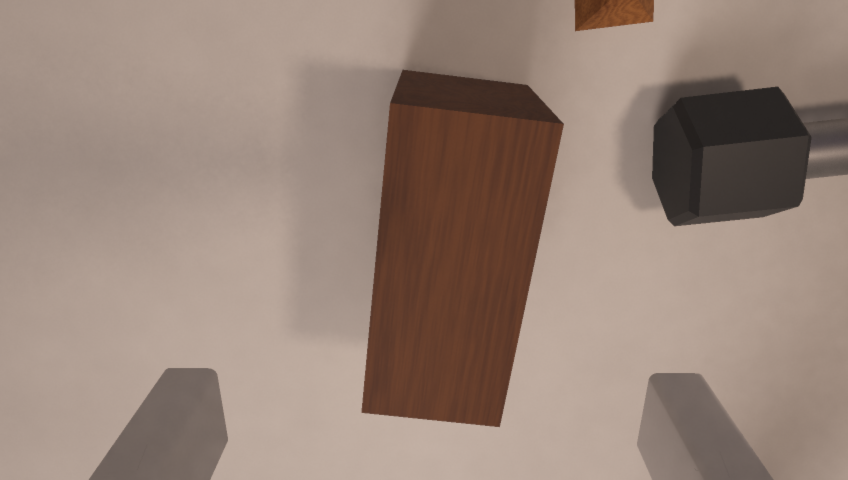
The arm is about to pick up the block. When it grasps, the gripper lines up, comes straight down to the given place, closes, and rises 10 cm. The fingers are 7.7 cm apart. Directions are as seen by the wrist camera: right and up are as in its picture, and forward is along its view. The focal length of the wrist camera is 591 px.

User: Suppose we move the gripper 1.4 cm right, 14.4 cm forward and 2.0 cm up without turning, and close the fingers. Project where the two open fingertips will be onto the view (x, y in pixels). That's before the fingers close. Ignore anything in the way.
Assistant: (369, 266) and (549, 267)

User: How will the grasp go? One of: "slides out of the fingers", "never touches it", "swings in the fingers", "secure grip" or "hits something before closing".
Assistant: secure grip
